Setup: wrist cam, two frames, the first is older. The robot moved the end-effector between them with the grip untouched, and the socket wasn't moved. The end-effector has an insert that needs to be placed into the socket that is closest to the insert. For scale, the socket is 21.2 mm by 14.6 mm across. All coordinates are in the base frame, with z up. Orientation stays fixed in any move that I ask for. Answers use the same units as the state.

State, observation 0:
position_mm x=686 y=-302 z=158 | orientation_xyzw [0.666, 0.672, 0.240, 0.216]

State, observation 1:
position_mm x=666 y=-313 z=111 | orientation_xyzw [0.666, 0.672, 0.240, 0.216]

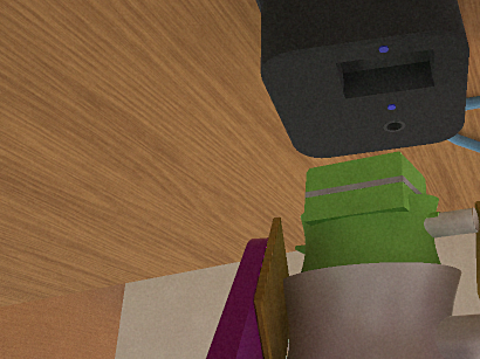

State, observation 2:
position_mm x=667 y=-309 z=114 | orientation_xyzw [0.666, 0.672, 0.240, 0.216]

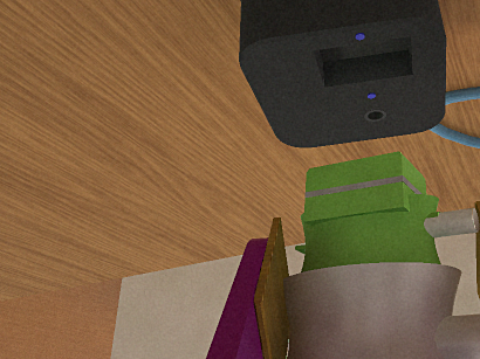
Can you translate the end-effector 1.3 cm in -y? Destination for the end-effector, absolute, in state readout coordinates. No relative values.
x=667 y=-322 z=114
